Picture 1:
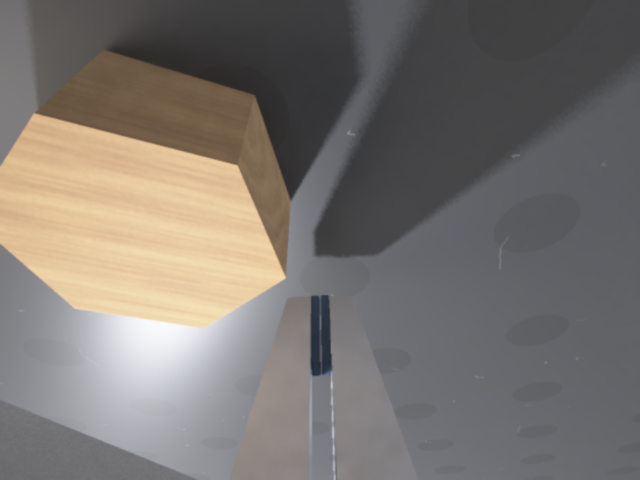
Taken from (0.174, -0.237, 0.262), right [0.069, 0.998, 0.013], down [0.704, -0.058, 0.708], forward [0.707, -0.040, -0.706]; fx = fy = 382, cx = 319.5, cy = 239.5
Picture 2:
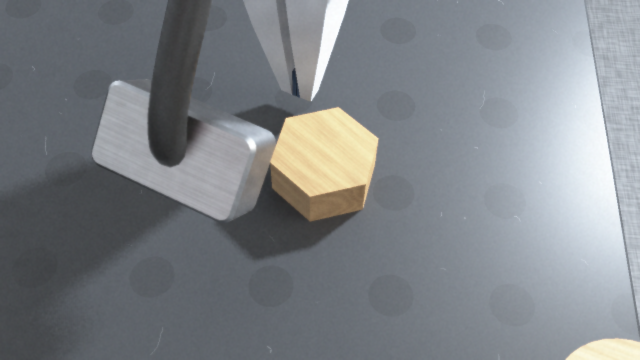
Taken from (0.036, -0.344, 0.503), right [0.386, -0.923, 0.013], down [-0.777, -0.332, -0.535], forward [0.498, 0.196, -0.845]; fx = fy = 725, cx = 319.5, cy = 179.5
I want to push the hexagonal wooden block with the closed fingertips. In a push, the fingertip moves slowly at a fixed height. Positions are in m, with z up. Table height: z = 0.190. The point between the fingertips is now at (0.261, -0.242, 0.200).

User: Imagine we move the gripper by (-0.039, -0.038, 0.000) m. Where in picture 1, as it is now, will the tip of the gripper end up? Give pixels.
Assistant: (127, 202)

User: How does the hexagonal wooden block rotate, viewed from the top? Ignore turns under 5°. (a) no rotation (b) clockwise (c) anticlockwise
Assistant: b
